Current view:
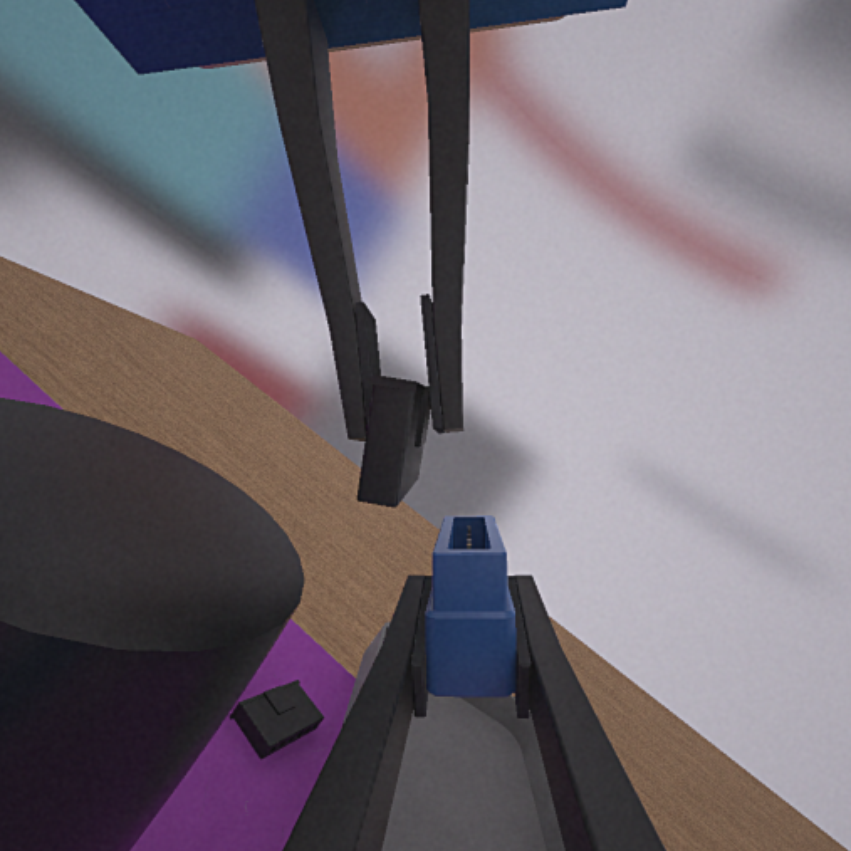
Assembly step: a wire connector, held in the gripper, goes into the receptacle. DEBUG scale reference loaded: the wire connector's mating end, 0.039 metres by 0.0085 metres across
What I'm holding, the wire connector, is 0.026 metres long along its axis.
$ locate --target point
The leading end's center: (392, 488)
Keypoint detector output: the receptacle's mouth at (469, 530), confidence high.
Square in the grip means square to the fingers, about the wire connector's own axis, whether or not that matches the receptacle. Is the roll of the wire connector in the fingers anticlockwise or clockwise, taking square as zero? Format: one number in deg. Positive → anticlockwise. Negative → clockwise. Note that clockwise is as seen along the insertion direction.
-1
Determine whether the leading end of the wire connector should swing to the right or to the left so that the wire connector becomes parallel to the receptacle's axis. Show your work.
Leading end at (392, 488)
20 mm back along its center line: (405, 407)
If it were straight, that would be at (391, 406)
The difference has a component of 14.6 px to the right
At about 4.14 px/mm, that's 14.6 / 4.14 = 3.5 mm
Its back end leans asin(3.5 / 20) = 10° that way, so its leading end points to the left
=> Right
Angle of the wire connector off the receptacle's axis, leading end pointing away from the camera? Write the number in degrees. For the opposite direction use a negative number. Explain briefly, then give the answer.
If it were straight, the wire connector would be seen about 85° from end-on
It's seen about 79° from end-on
Its back end leans 85 - 79 = 6° nearer to the camera, so its leading end points further from the camera
=> 6
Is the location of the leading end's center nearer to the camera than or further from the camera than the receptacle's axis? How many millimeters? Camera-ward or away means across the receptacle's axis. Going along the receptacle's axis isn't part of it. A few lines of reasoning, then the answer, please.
Leading end at (392, 488), receptacle at (469, 530)
Gap along the axis ≈ 10.4 mm
Pushed straight in, it lands at (393, 530)
Its miss has a component of 2.0 px further from the camera
Scale that way ≈ 0.78 px/mm
Offset = 2.0 / 0.78 = 2.6 mm
=> 2.6 mm further
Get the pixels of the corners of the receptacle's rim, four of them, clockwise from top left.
(453, 517), (484, 517), (491, 549), (447, 549)
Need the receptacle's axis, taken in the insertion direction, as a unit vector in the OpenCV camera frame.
[0.01, 1.00, 0.04]
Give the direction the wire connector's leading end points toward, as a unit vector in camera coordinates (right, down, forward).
[-0.17, 0.98, 0.12]
